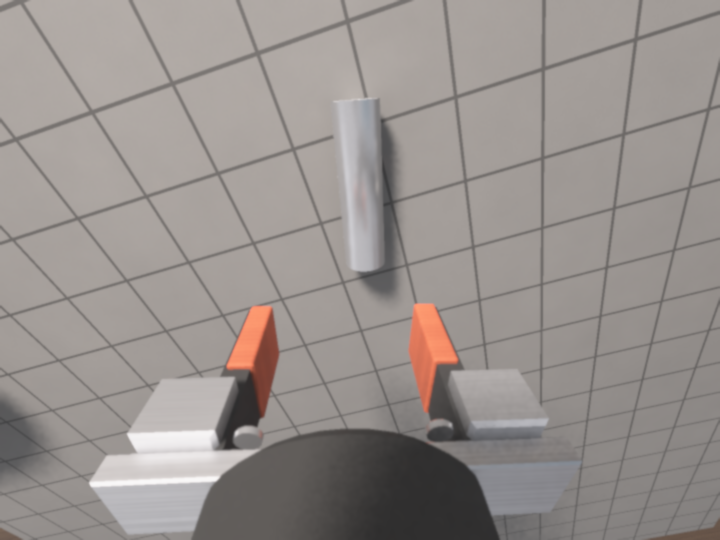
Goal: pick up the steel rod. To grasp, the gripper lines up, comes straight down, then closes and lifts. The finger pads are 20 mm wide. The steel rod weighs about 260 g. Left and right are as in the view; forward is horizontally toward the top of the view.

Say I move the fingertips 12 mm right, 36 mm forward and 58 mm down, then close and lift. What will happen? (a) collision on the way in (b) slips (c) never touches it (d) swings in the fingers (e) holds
c

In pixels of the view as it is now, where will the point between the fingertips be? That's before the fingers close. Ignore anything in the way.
(366, 188)
